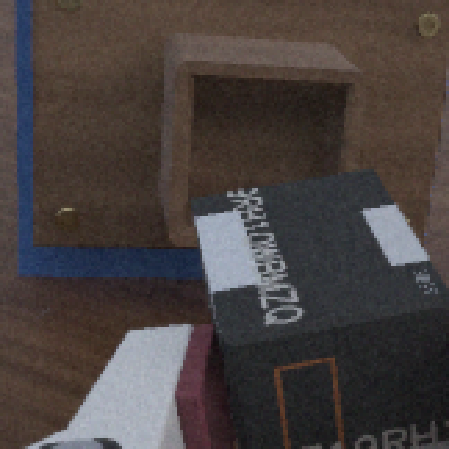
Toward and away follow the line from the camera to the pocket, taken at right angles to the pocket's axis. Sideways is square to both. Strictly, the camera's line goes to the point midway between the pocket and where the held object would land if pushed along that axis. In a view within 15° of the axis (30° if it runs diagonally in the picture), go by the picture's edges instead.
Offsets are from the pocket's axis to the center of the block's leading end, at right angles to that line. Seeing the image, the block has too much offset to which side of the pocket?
The left

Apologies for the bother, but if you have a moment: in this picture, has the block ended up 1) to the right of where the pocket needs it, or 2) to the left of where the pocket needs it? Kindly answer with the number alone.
2

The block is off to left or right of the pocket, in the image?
Left

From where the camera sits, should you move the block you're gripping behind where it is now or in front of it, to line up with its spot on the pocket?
In front

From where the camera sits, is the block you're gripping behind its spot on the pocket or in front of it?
Behind

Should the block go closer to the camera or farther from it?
Closer

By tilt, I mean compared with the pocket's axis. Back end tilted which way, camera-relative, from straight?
Away from the camera.

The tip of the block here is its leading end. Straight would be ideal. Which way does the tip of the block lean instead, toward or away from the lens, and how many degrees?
Toward the lens, 5°

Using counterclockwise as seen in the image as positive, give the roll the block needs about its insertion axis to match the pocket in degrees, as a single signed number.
-12

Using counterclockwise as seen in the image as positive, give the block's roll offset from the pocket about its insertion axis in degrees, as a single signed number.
12

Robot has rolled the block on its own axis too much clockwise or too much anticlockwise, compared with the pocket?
anticlockwise
